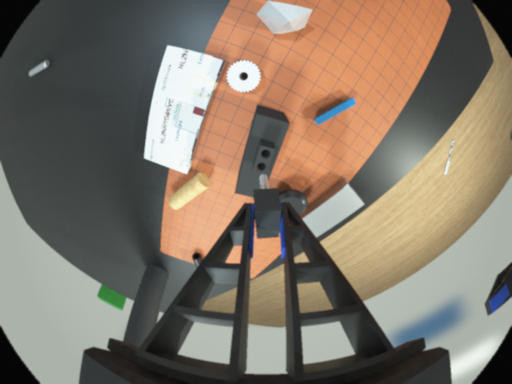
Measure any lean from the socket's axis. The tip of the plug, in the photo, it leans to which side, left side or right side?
left

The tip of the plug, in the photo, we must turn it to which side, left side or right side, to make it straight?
right

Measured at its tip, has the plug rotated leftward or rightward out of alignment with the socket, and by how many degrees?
Leftward, 3°

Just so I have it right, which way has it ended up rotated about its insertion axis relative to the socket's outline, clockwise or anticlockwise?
Anticlockwise

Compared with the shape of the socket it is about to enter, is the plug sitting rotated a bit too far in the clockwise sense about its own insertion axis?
No

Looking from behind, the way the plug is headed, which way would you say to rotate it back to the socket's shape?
Clockwise.

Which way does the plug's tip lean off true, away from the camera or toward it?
Toward

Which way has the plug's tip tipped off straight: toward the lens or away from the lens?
Toward the lens, by 6°.

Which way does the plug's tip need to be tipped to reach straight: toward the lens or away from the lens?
Away from the lens, by 6°.
